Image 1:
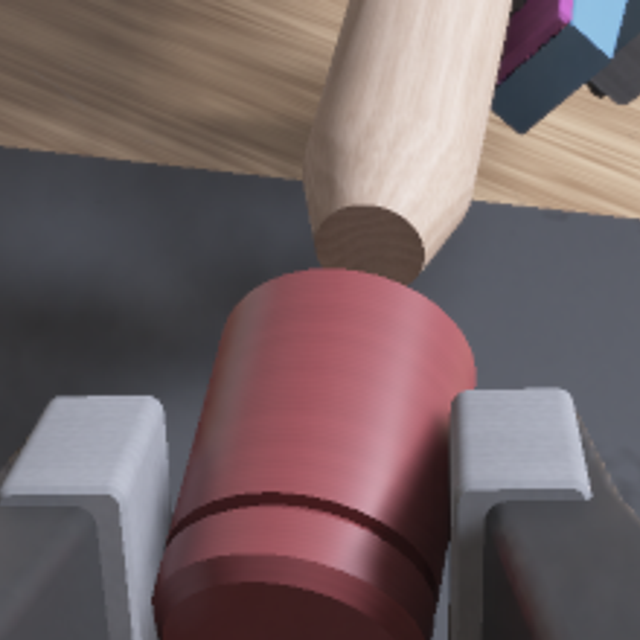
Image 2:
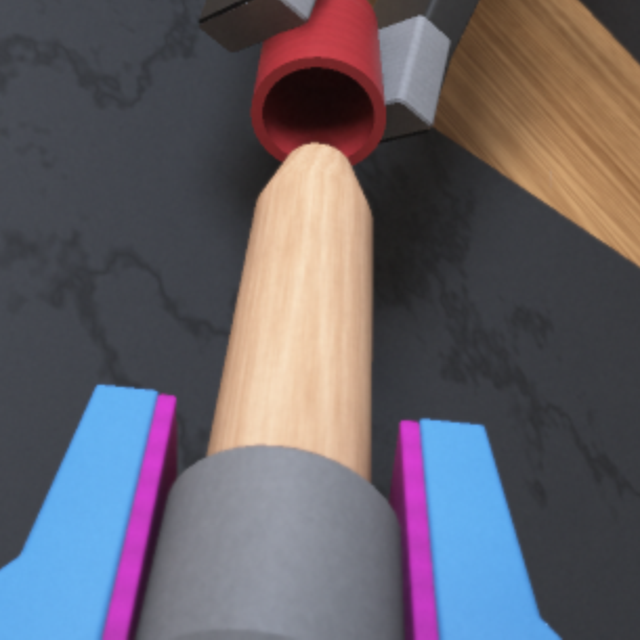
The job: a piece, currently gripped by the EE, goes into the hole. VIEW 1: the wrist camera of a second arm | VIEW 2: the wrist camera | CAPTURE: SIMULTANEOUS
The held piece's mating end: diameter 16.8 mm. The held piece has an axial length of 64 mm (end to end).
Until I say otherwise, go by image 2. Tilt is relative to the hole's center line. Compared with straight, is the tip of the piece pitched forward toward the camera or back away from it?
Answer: The tip is pitched forward toward the camera.
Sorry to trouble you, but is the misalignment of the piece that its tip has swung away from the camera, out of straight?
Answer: No
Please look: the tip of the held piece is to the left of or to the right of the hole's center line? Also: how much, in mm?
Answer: 0 mm
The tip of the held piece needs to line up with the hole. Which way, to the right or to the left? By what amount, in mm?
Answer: 0 mm
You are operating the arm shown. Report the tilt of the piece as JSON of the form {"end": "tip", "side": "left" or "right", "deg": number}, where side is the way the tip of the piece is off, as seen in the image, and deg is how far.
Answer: {"end": "tip", "side": "right", "deg": 2}
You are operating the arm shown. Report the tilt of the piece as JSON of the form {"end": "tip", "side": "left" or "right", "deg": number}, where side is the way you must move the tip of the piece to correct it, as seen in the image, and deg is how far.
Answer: {"end": "tip", "side": "left", "deg": 2}
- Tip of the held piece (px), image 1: (369, 250)
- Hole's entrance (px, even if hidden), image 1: (347, 366)
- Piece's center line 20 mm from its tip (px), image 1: (402, 117)
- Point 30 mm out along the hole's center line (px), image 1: (396, 140)
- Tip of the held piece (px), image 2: (317, 171)
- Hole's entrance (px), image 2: (318, 116)
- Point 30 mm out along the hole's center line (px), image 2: (312, 246)
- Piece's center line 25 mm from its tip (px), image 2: (304, 307)
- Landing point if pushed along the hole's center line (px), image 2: (320, 116)
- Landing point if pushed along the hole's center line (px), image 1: (344, 364)
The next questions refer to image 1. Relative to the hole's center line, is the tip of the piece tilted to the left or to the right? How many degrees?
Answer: 1° left
